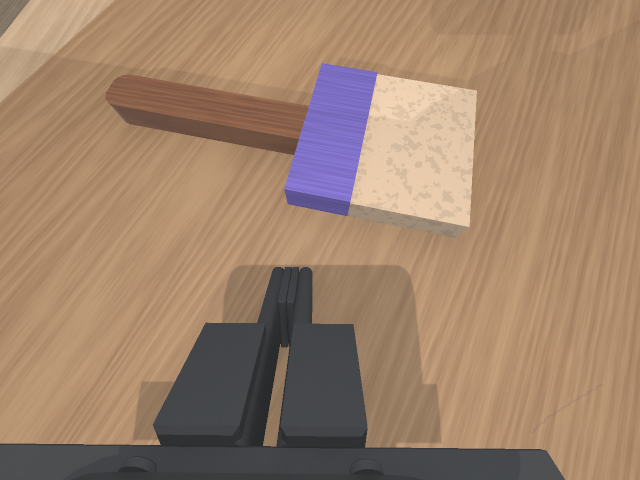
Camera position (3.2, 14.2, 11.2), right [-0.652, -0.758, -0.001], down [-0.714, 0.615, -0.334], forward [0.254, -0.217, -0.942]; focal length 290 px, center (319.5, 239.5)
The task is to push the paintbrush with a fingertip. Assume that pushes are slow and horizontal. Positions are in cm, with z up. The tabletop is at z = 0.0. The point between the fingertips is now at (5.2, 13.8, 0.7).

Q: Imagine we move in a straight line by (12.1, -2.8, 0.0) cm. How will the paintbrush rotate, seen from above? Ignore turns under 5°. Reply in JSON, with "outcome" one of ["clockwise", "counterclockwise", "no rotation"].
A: {"outcome": "clockwise"}
